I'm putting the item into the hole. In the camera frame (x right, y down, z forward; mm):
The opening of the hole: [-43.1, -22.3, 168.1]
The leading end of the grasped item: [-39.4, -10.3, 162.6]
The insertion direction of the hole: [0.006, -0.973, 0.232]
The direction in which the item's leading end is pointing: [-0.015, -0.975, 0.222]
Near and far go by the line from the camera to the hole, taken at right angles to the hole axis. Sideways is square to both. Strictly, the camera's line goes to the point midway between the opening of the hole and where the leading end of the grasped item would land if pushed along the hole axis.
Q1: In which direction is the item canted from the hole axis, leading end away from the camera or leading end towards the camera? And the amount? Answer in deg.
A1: 0°
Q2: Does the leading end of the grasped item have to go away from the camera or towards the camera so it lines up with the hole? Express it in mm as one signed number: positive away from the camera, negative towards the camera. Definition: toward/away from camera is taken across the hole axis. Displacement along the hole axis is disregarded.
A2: +3
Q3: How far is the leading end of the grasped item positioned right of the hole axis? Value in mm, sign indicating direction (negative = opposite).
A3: +3
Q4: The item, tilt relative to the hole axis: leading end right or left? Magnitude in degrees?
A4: left, 1°
